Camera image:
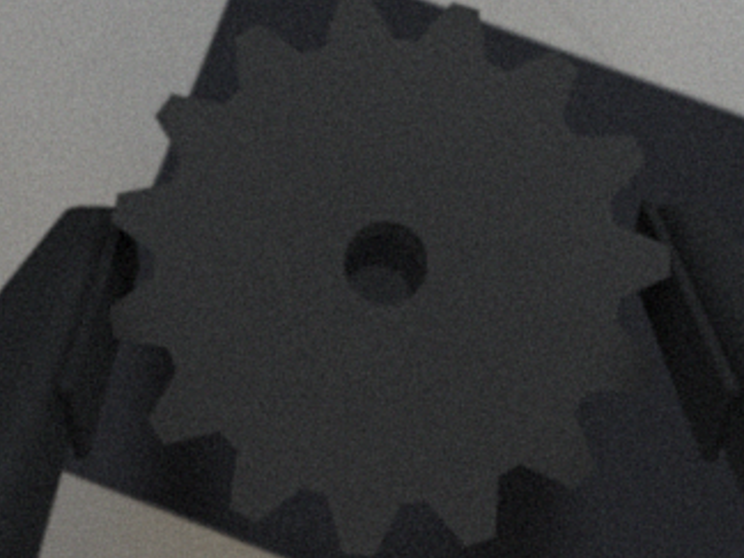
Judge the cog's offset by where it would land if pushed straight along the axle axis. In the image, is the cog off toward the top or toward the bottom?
Top

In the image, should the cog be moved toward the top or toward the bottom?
Bottom
